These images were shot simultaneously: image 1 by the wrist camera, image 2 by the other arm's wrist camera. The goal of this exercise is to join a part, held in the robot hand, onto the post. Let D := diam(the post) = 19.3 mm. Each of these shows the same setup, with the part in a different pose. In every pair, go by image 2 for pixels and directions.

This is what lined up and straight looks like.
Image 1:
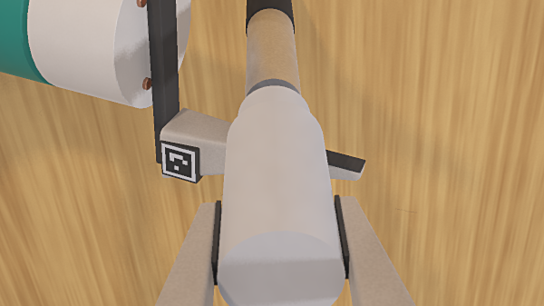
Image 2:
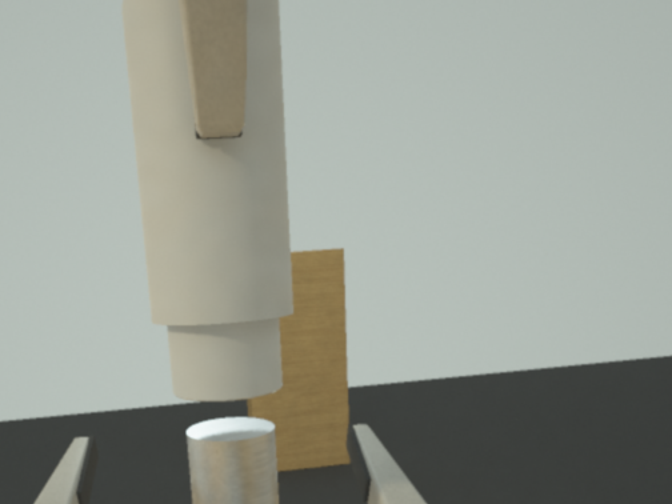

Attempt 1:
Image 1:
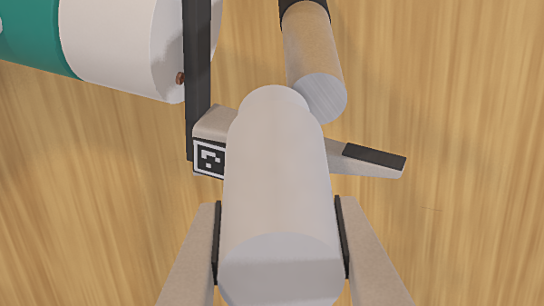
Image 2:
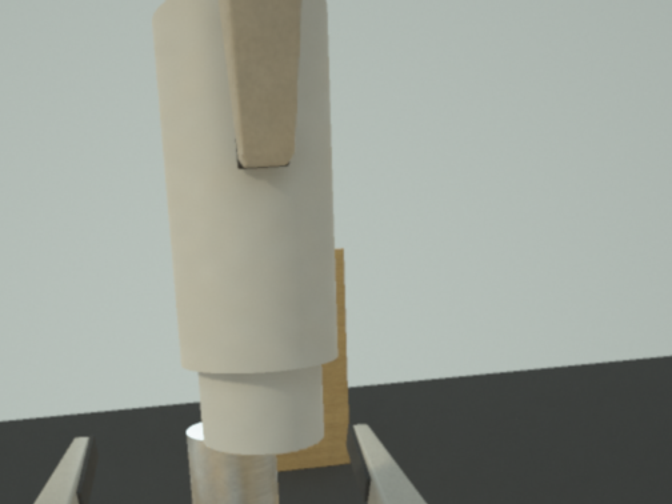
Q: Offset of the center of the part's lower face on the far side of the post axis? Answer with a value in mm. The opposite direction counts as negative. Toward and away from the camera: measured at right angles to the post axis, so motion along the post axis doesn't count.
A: -14
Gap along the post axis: 1 mm

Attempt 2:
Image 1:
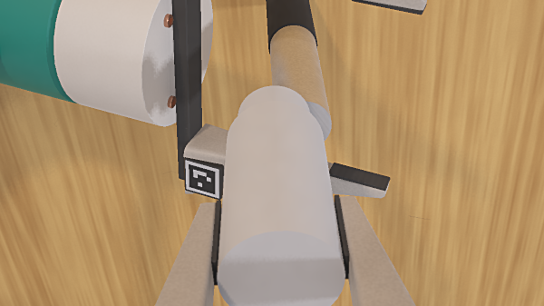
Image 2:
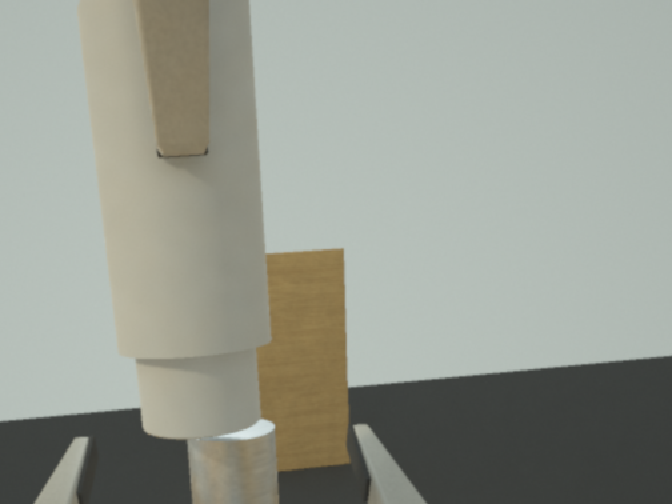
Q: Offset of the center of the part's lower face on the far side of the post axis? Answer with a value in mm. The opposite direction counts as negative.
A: -10
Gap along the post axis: 5 mm

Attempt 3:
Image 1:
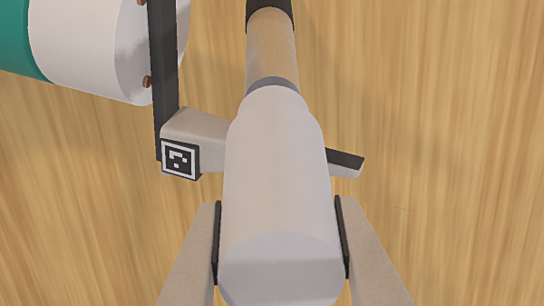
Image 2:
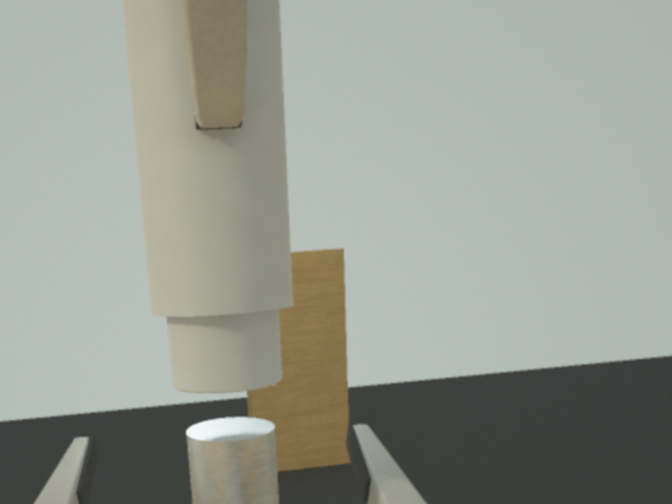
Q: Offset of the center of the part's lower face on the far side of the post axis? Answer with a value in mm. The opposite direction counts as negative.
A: 0
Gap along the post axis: 10 mm

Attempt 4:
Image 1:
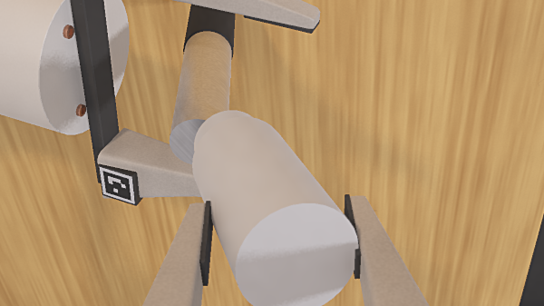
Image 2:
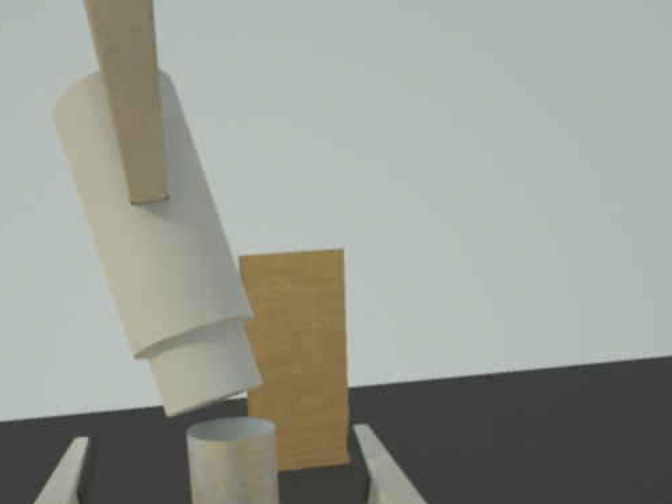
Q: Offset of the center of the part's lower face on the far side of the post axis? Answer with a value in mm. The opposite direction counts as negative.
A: 11
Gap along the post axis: 4 mm
